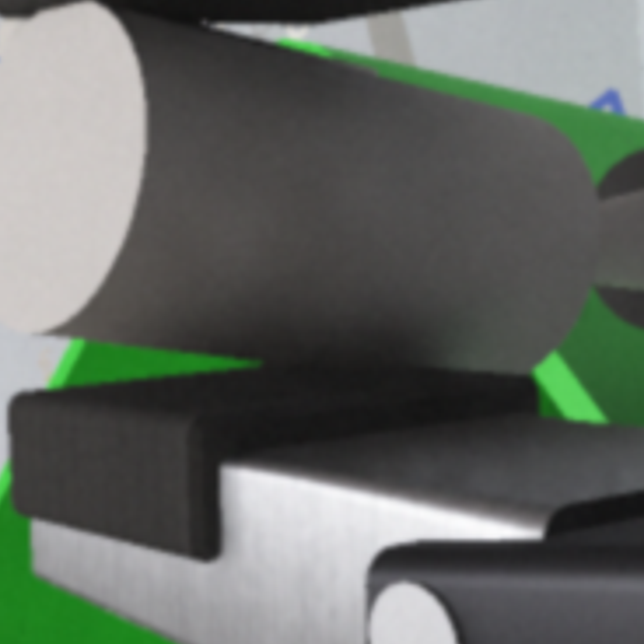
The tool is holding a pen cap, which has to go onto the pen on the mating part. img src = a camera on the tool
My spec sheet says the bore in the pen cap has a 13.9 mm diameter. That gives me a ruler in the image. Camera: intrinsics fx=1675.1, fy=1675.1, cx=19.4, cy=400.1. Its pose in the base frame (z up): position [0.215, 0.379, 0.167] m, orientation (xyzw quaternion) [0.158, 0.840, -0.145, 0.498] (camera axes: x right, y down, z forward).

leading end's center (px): (489, 251)
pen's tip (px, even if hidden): (552, 247)
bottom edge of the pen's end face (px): (554, 279)
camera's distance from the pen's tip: 10.9 cm
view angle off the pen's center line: 41 degrees
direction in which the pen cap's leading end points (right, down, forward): [0.85, 0.09, 0.53]
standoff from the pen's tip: 5.5 mm
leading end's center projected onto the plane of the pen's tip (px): (552, 247)
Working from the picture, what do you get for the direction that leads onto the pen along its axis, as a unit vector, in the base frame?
[-0.02, -0.19, -0.98]
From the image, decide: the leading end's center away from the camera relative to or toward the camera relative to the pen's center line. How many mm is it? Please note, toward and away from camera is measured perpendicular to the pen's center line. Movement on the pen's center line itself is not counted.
0.0 mm
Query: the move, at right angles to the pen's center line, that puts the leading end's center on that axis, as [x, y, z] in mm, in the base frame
[0.0, 0.0, 0.0]
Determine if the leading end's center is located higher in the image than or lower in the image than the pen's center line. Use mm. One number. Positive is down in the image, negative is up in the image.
0.0
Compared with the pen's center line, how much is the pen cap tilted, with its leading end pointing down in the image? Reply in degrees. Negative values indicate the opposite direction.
10
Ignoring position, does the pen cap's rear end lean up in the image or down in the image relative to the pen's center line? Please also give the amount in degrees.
10 degrees up
